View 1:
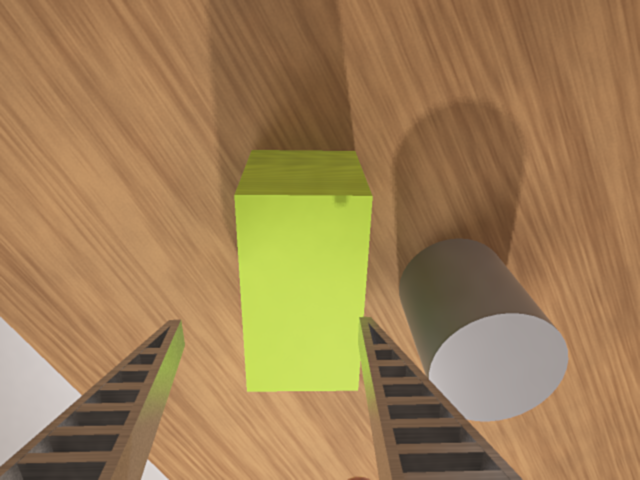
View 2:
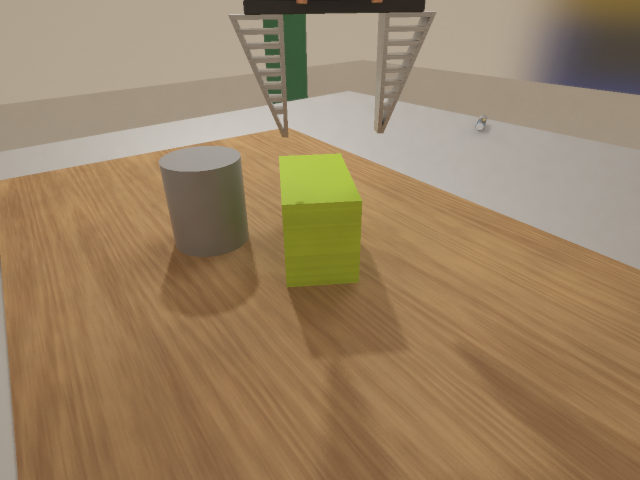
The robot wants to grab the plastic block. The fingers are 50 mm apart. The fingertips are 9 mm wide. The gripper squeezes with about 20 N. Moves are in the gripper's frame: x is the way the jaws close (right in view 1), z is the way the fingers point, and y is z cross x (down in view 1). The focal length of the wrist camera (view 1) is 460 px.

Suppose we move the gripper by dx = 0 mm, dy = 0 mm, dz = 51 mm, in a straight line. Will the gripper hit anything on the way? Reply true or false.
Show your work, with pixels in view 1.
Path of the gripper's tip: (271, 331) to (279, 249)
Height above the table: 82 mm to 31 mm
After 29 mm, a finger hits the plastic block at (358, 289).
Answer: true
